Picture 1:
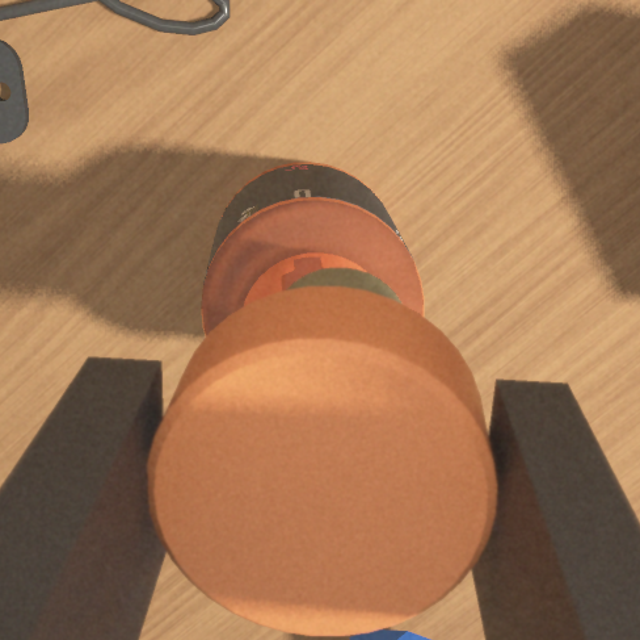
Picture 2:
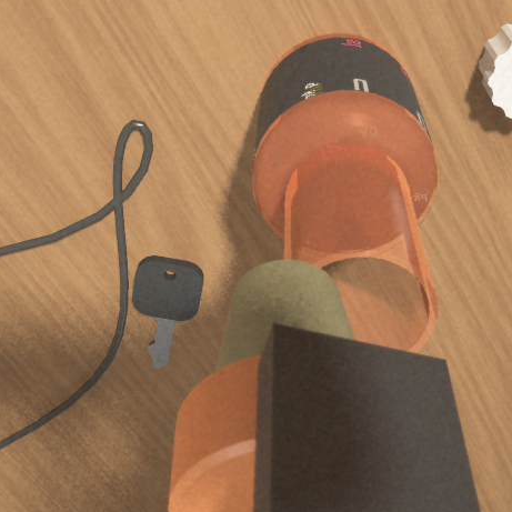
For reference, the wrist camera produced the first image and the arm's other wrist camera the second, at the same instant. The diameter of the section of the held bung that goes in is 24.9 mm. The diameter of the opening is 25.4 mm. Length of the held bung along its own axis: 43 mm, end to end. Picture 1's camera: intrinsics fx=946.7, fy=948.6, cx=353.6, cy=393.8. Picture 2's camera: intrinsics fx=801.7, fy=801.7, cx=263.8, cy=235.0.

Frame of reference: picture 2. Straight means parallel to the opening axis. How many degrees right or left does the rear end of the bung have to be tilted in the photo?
2° left.

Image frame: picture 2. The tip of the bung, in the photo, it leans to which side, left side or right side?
left

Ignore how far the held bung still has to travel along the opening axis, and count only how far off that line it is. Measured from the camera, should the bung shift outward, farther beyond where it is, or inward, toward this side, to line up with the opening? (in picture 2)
Outward

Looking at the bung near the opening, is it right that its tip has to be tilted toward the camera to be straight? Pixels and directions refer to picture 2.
No

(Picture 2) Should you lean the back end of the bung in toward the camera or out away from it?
toward

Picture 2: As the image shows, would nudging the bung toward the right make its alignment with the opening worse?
No

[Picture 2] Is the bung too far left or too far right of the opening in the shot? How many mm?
Left, 13.2 mm
